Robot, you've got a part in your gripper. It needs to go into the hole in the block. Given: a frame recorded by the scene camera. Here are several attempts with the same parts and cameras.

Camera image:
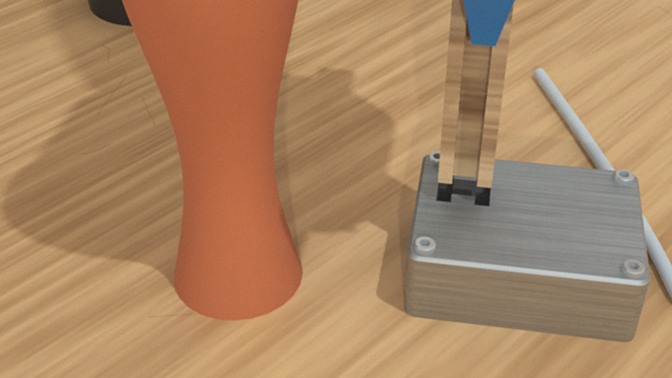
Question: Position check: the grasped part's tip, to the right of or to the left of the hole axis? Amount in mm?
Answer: 0.0 mm
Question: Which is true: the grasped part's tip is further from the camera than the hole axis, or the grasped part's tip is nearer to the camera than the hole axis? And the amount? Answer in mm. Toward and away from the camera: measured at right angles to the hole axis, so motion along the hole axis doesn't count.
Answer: 0.0 mm
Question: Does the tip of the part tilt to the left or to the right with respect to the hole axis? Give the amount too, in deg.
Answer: 0°
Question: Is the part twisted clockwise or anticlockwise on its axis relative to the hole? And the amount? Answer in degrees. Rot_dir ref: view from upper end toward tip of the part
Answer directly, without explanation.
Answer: 0°
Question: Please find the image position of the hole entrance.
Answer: (464, 187)
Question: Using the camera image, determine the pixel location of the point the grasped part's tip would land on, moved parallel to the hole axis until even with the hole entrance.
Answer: (464, 187)

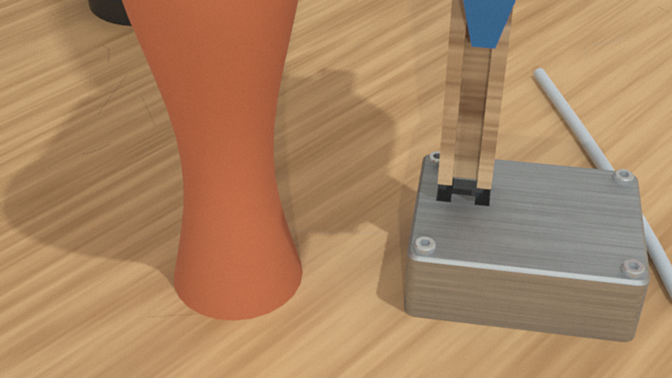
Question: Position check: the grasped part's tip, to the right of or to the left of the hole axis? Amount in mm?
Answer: 0.0 mm
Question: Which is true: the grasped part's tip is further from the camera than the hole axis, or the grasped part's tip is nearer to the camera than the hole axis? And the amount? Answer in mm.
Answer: further, 0.1 mm
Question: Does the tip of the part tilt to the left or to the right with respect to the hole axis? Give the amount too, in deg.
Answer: 0°
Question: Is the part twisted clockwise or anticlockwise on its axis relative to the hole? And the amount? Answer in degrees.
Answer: 0°
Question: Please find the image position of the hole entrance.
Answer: (464, 187)
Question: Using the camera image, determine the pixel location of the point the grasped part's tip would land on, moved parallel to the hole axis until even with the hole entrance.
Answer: (464, 187)

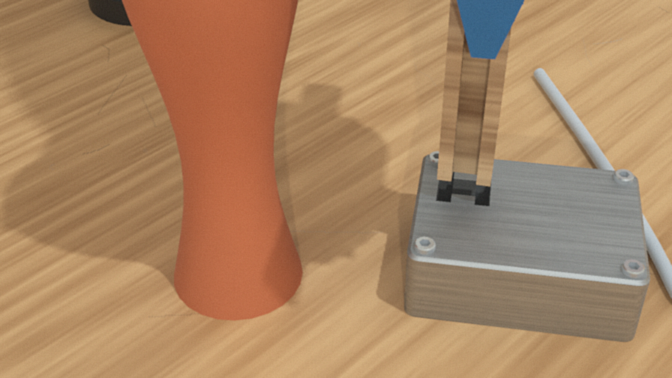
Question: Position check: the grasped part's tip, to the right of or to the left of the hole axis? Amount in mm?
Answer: 0.0 mm
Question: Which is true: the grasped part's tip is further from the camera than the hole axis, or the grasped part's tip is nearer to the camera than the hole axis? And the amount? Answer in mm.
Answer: nearer, 0.1 mm
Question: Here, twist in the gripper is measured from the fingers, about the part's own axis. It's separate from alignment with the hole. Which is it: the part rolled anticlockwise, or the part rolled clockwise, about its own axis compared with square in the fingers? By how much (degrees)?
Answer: clockwise, 2°
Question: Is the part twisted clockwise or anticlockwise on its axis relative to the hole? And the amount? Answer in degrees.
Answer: clockwise, 2°
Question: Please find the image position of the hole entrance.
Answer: (464, 187)
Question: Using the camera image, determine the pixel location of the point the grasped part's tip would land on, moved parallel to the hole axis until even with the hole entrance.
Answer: (464, 187)

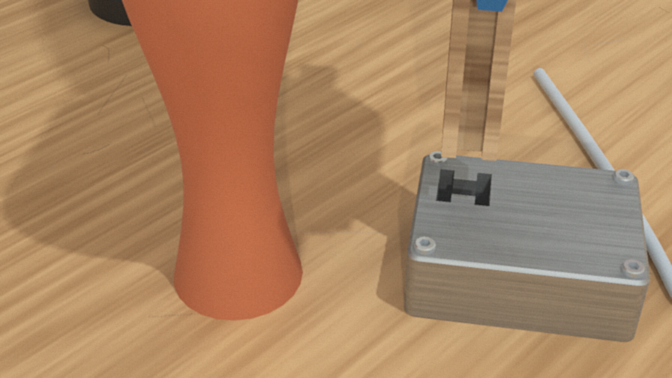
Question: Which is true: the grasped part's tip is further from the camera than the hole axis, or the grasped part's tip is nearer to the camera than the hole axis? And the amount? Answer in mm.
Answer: nearer, 2.3 mm
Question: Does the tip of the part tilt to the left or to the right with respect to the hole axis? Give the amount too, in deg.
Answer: 0°
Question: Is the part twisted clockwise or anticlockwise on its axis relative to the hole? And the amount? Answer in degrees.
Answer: anticlockwise, 3°
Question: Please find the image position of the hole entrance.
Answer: (464, 187)
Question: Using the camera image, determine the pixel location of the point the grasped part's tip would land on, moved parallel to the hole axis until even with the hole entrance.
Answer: (464, 191)

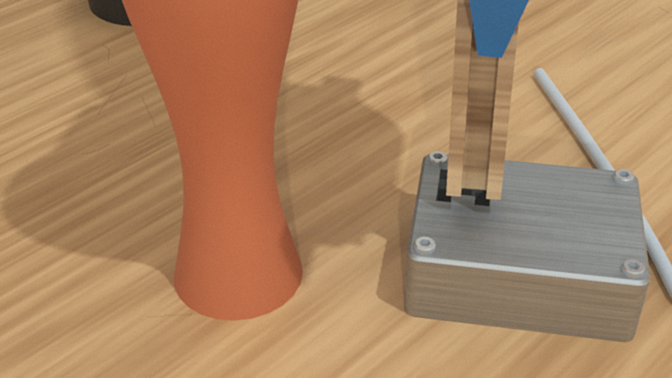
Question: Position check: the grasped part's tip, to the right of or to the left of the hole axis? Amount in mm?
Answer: right, 3.4 mm
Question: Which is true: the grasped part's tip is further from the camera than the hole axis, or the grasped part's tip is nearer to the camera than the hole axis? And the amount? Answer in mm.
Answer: nearer, 5.7 mm
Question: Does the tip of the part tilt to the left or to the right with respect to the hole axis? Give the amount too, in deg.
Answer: right, 1°
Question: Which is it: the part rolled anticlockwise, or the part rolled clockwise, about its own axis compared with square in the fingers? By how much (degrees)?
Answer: 0°
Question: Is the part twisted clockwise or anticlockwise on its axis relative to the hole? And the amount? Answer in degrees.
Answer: 0°
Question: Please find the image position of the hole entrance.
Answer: (464, 187)
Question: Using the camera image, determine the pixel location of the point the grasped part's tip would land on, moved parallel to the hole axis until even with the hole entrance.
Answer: (473, 198)
